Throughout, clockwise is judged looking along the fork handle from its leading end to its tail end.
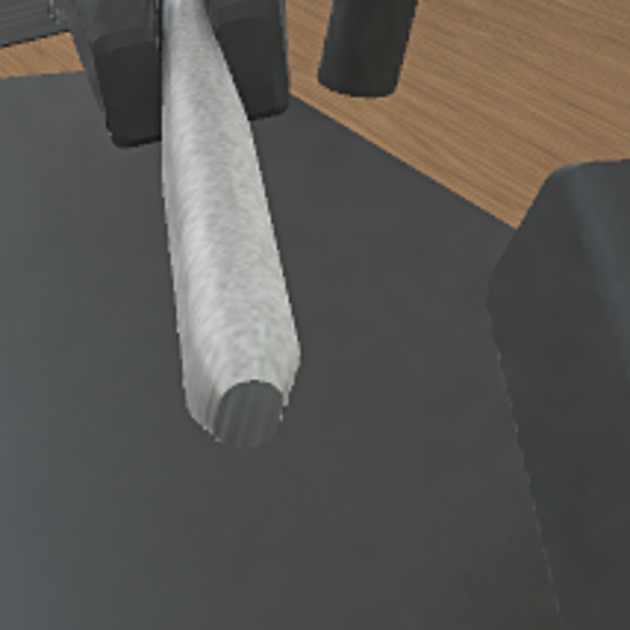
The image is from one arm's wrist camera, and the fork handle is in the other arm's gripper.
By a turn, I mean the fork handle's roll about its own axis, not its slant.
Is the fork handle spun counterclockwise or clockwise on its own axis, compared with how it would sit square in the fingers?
Clockwise
